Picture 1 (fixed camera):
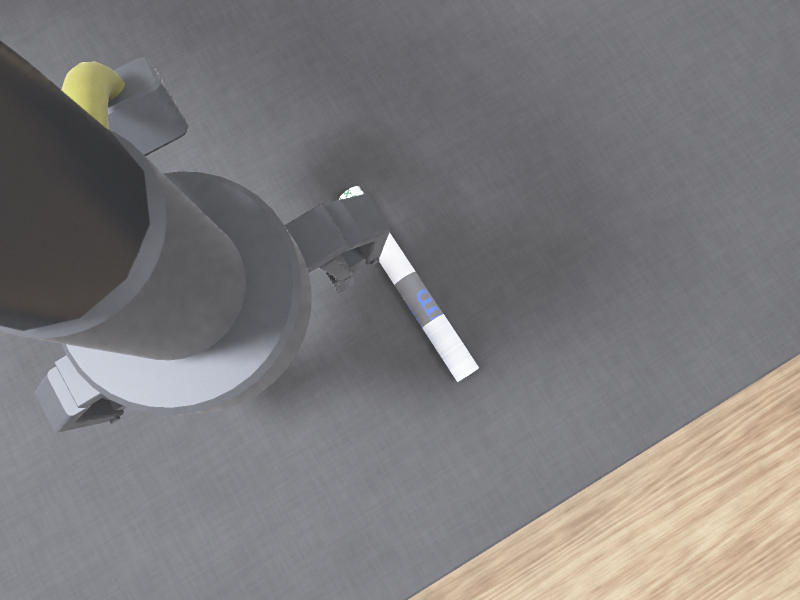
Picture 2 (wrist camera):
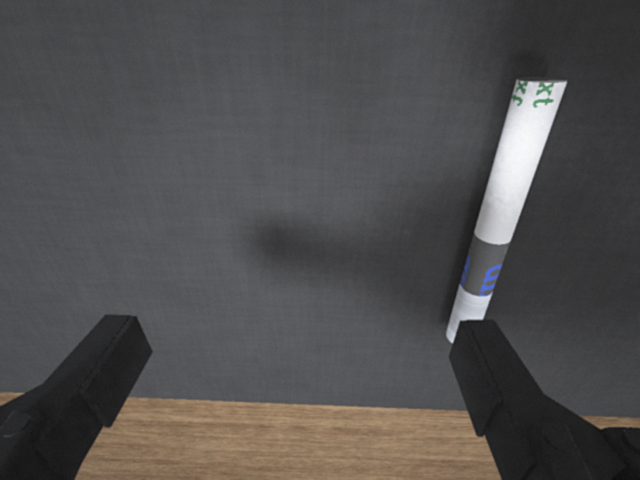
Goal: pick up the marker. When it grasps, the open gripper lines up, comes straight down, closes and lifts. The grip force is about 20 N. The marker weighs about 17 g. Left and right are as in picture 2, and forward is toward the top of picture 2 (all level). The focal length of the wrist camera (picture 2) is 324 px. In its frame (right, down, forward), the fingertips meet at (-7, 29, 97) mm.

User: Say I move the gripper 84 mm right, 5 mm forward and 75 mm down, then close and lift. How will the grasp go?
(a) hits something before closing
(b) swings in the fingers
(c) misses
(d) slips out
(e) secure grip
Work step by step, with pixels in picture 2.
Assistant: Open fingertips: (389, 208) and (586, 208)
Their height above the table: 3 mm
Way in: clear.
The fingers overlap it by 13 mm from their tips.
Width at the pads: 16 mm
Once gripped, the pads press on it head-on.
Weight: about 17 g
Center of mass: (490, 240), 15 mm horizontally from the middle of where it's gripped
The pads can hold that.
Answer: e

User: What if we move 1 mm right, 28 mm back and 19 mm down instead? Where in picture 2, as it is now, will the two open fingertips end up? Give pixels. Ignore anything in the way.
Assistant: (192, 344) and (425, 348)

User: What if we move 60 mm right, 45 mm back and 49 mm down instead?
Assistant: (336, 320) and (524, 323)
